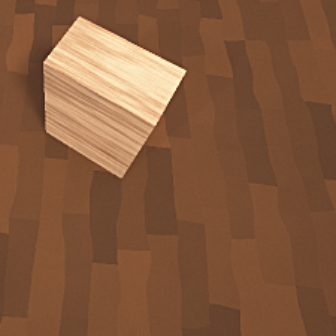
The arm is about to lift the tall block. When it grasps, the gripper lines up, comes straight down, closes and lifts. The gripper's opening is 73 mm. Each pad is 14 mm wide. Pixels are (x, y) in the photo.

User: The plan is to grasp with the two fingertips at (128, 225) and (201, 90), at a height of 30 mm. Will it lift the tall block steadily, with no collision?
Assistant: No
